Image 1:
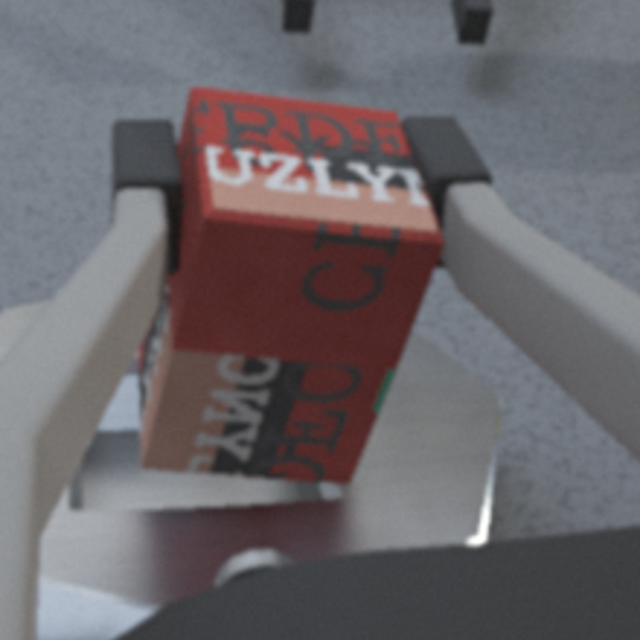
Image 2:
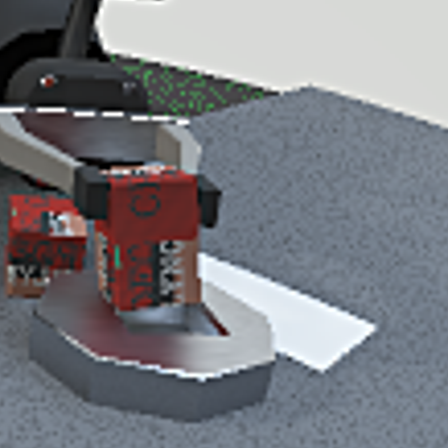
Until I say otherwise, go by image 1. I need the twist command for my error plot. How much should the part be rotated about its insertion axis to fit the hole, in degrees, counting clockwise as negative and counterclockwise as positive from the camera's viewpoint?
2°

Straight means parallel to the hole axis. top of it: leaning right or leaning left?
right

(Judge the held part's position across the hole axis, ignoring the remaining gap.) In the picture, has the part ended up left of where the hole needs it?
No

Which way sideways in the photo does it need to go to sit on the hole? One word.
left

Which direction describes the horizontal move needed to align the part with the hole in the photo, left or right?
Left

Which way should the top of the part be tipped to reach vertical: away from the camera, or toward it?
away

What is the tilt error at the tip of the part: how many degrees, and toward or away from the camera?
8° away from the camera

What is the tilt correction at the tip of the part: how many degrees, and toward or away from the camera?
8° toward the camera
